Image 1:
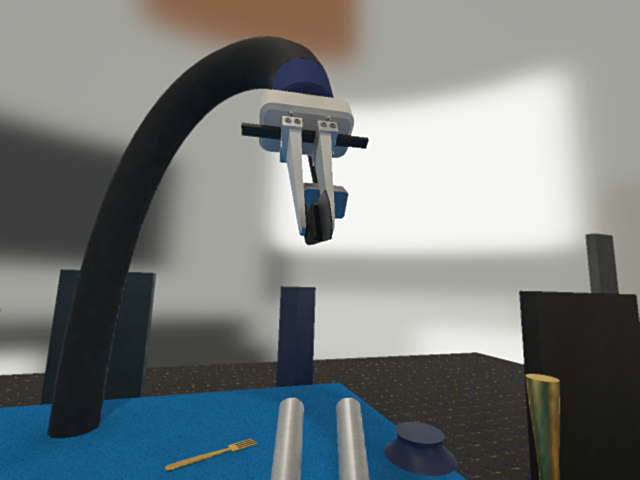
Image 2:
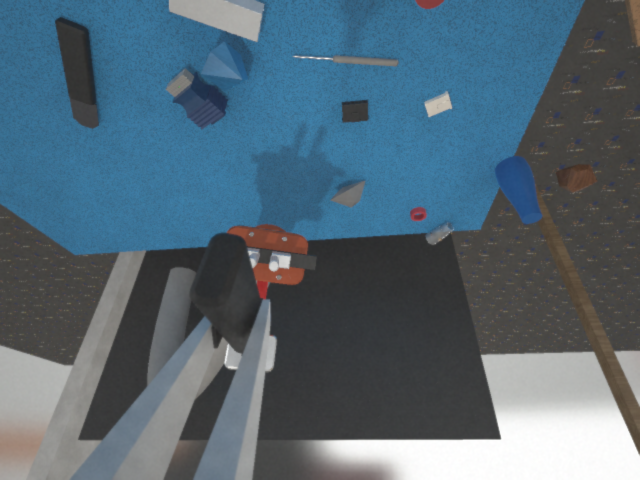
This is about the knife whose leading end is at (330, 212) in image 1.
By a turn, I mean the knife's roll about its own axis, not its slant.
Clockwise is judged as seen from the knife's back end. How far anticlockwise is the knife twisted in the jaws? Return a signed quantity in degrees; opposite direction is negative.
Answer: -10
